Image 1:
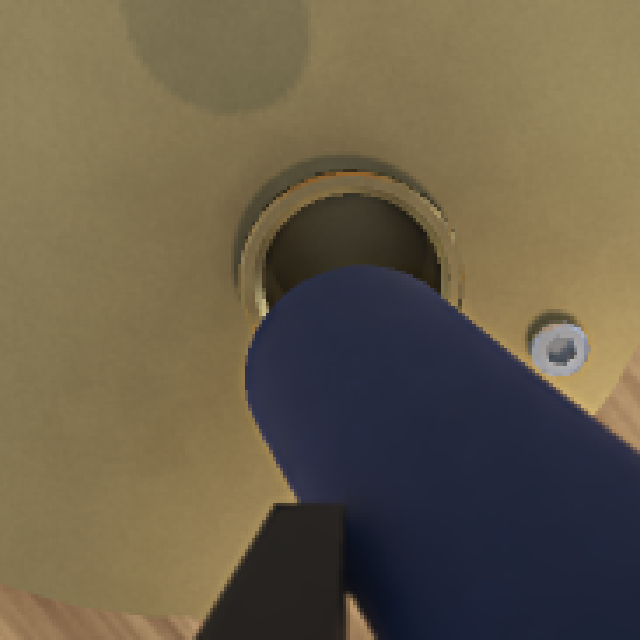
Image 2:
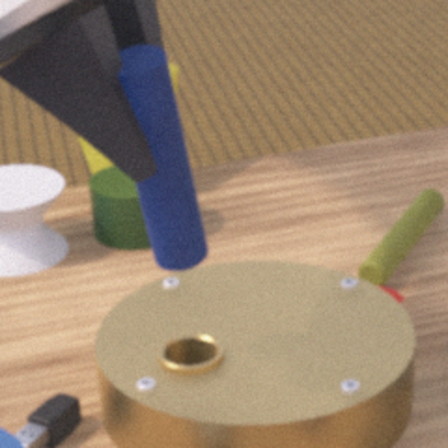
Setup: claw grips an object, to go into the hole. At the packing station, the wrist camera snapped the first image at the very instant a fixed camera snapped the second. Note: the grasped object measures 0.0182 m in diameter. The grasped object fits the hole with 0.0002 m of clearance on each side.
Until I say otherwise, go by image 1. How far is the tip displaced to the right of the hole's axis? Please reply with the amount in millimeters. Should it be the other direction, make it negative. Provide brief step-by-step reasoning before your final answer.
Tip at (358, 373), hole at (352, 281)
Gap along the axis ≈ 36.5 mm
Pushed straight in, it lands at (349, 294)
Its miss has a component of 2.9 px left
Scale that way ≈ 9.74 px/mm
Offset = 2.9 / 9.74 = 0.3 mm
=> -0.3
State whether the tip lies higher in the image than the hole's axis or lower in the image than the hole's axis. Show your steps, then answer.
Tip at (358, 373), hole at (352, 281)
Gap along the axis ≈ 36.5 mm
Pushed straight in, it lands at (349, 294)
Its miss has a component of 12.7 px toward the bottom of the picture
Scale that way ≈ 9.29 px/mm
Offset = 12.7 / 9.29 = 1.4 mm
=> Lower
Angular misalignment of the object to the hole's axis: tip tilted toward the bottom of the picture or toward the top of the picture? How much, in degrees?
Up, 4°
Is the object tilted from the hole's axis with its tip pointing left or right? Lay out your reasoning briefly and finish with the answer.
Tip at (358, 373)
30 mm back along its center line: (474, 509)
If it were straight, that would be at (373, 485)
The difference has a component of 101.5 px right
At about 16.81 px/mm, that's 101.5 / 16.81 = 6.0 mm
Its rear end leans asin(6.0 / 30) = 12° that way, so its tip points left
=> Left
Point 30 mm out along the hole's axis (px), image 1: (360, 340)
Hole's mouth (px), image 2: (190, 349)
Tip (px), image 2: (181, 254)
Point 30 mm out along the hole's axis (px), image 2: (186, 272)
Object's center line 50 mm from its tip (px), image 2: (151, 125)
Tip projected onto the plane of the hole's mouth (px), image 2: (187, 348)
